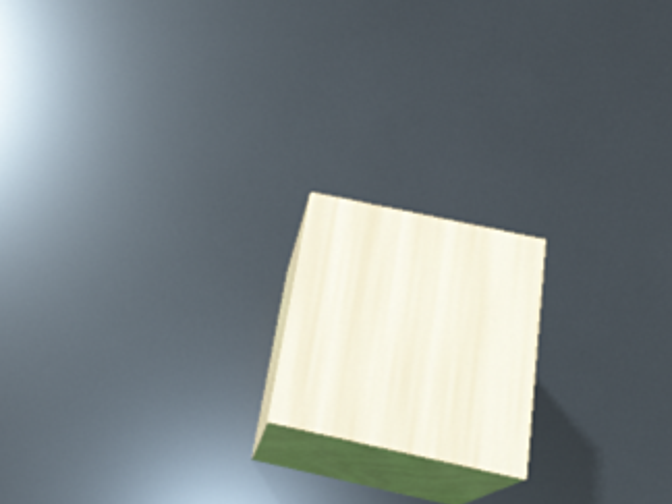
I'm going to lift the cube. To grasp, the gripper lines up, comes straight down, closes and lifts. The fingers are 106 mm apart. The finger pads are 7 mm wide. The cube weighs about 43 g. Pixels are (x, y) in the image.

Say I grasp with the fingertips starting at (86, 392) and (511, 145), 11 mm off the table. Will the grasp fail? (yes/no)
yes
